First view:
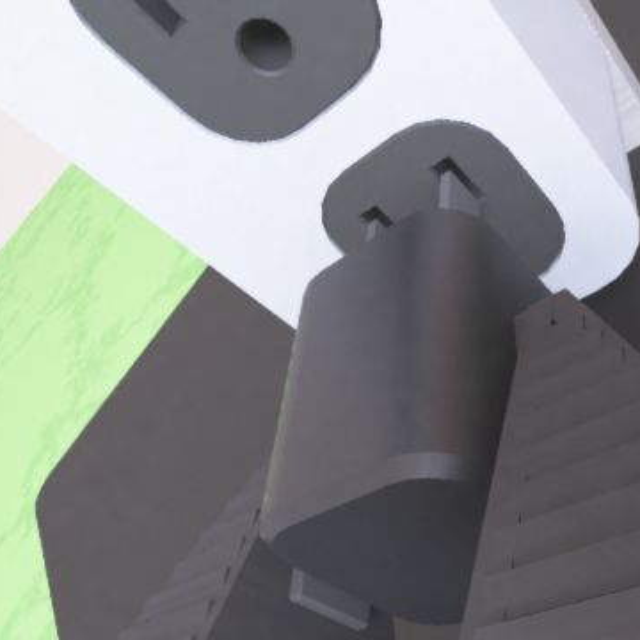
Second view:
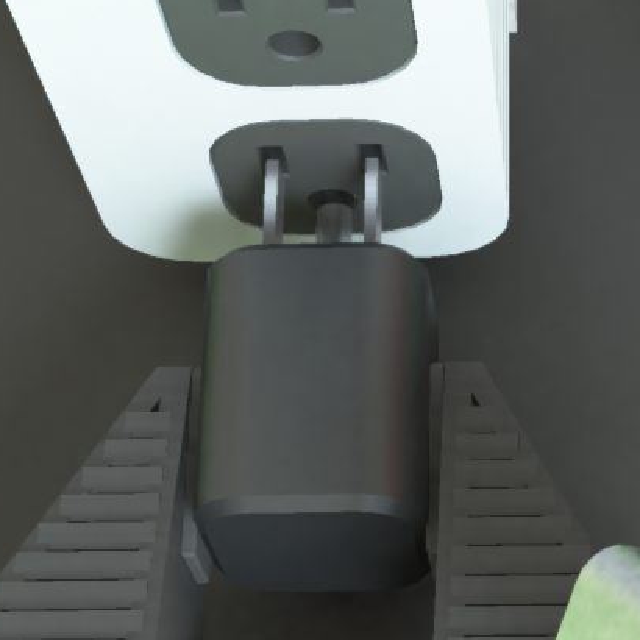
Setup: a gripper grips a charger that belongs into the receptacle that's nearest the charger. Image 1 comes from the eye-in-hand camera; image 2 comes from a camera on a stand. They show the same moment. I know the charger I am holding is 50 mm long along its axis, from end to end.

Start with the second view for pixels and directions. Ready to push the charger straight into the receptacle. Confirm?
Yes. It's lined up and straight, so guide it straight in.
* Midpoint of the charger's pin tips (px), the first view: [446, 235]
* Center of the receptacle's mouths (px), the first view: [444, 231]
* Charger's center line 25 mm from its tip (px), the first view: [441, 372]
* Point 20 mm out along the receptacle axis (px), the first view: [440, 336]
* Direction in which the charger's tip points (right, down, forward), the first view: [0.03, -0.81, 0.59]
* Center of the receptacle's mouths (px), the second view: [327, 180]
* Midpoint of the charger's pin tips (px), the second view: [329, 187]
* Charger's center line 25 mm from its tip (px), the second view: [323, 362]
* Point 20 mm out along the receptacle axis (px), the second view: [321, 318]
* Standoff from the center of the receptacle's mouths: 1.1 mm
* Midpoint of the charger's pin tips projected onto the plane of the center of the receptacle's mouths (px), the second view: [330, 180]
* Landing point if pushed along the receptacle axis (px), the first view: [446, 230]
